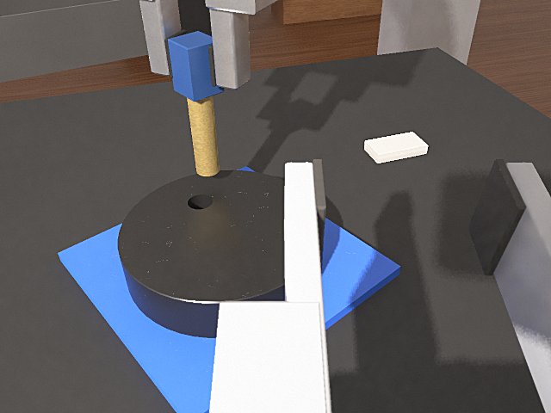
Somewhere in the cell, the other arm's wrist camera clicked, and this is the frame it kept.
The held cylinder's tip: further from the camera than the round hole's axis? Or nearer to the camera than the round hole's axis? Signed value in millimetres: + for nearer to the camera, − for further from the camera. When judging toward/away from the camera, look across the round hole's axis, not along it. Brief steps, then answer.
Tip at [208, 171], round hole at [200, 201]
Gap along the axis ≈ 7.8 mm
Pushed straight in, it lands at [209, 185]
Its miss has a component of 15.4 px further from the camera
Scale that way ≈ 1.25 px/mm
Offset = 15.4 / 1.25 = 12.3 mm
=> -12.3
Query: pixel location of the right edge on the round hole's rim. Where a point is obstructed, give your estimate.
[212, 200]
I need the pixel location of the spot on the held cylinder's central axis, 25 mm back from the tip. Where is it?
[202, 123]
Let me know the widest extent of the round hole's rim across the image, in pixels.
25
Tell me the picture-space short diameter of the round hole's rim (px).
15
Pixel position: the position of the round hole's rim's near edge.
[200, 209]
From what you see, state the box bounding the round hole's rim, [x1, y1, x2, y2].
[187, 194, 212, 209]
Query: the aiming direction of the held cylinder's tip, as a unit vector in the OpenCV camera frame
[0.01, 0.80, 0.60]
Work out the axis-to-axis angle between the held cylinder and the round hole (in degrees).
0
